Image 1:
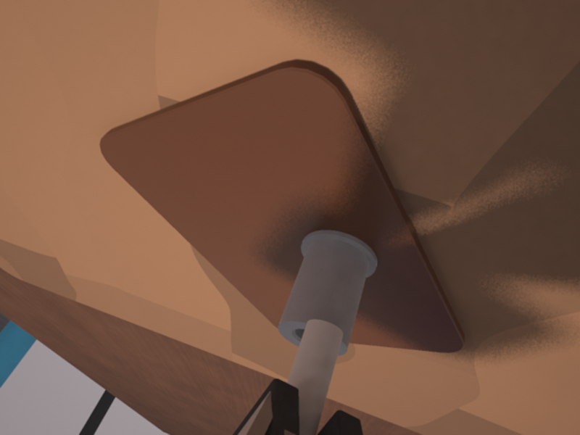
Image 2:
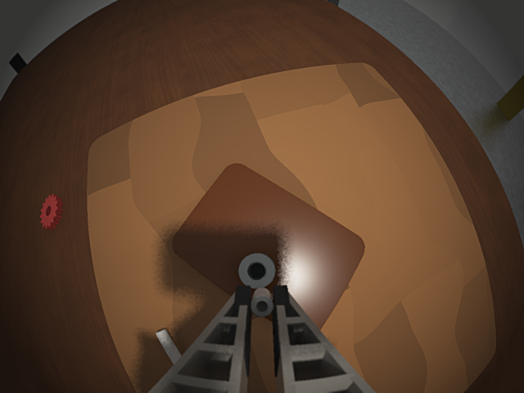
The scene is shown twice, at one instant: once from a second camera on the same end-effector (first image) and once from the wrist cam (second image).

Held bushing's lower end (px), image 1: (324,328)
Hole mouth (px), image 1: (311,339)
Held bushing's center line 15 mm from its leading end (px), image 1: (303,398)
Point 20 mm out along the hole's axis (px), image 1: (284,424)
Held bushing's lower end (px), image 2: (262,295)
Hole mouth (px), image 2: (256,271)
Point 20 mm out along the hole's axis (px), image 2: (255,271)
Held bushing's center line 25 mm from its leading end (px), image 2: (262,304)
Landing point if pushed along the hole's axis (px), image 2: (262,295)
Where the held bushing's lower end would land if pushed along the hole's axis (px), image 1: (326,323)
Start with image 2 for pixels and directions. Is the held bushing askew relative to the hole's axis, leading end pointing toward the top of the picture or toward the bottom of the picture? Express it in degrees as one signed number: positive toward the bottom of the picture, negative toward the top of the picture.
0
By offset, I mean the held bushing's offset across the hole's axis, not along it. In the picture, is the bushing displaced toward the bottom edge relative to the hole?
Yes
